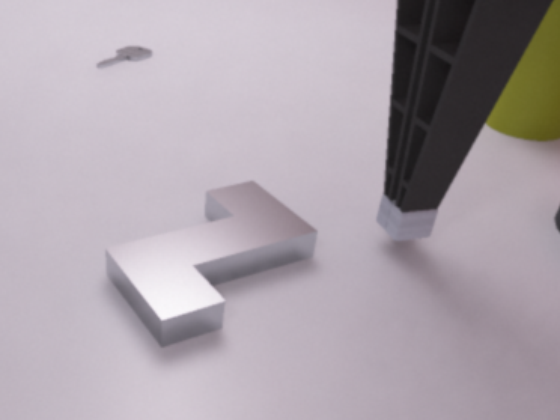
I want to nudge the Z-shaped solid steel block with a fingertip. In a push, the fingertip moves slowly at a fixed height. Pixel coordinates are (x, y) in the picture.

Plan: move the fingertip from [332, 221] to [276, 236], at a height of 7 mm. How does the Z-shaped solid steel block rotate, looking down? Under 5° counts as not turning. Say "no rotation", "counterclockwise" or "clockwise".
no rotation
